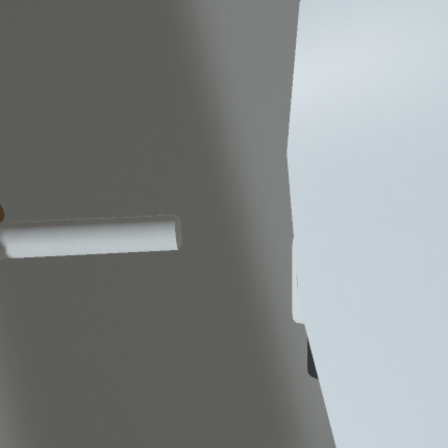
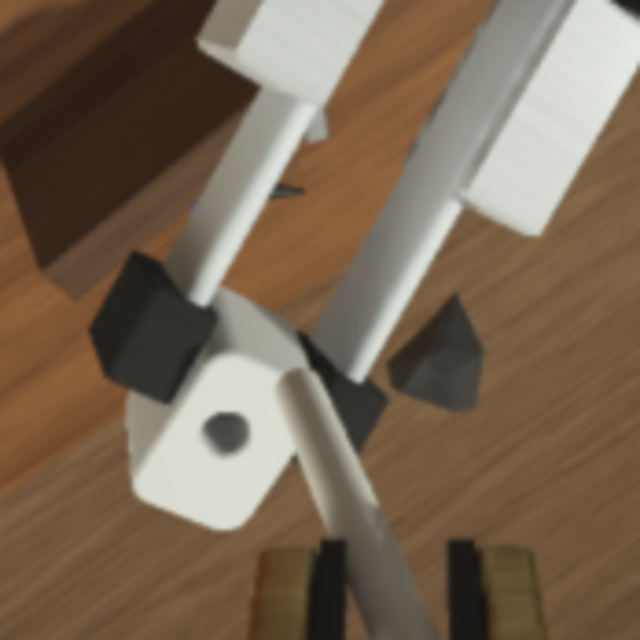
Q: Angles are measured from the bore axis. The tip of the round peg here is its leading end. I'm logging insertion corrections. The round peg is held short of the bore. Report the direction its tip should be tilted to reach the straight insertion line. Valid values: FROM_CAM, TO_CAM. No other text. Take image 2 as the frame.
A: FROM_CAM
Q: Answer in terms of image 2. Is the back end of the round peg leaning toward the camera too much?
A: No
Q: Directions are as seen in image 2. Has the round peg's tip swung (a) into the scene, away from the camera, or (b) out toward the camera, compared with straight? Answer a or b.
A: b
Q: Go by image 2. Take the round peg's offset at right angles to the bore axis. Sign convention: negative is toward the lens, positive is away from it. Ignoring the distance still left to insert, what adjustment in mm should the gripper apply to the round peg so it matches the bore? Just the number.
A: 17.0
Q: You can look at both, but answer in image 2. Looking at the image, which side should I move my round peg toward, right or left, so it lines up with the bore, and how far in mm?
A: Left, 10.4 mm
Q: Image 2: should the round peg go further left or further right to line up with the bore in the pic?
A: further left
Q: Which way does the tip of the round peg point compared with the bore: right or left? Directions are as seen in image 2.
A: Left
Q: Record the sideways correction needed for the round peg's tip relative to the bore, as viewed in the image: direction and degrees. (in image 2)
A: Right, 2°
